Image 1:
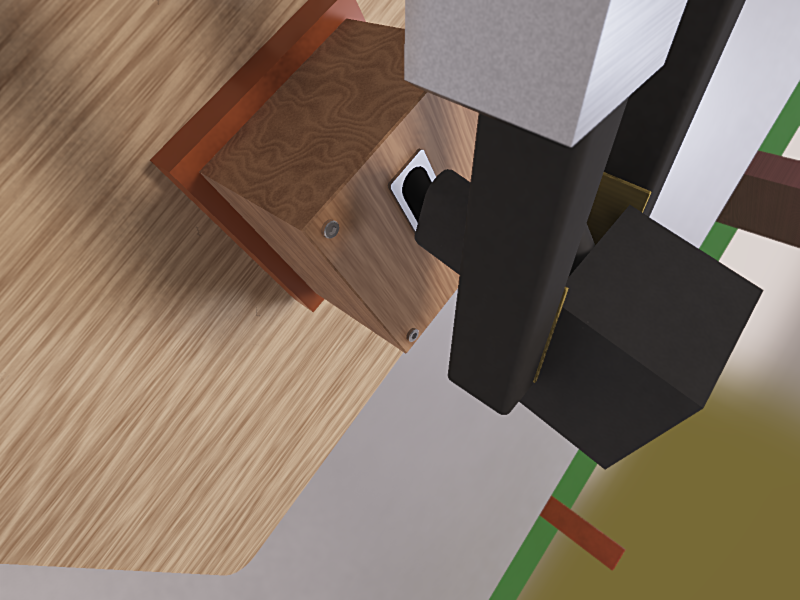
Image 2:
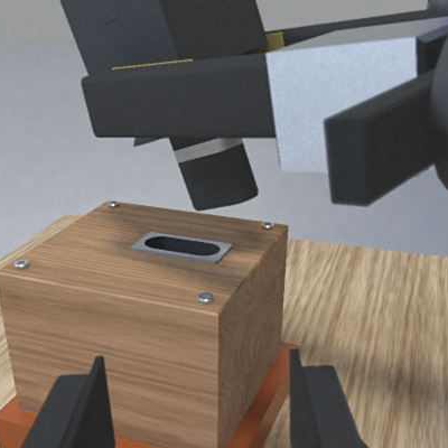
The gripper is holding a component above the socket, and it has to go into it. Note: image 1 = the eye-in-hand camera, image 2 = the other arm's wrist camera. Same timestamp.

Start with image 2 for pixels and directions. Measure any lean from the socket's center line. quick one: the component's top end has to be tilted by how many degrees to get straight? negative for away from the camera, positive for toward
+11°
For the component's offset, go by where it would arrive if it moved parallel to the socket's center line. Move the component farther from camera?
No
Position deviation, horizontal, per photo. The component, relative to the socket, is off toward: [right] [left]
Right
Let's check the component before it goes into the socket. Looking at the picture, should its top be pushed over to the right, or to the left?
Right
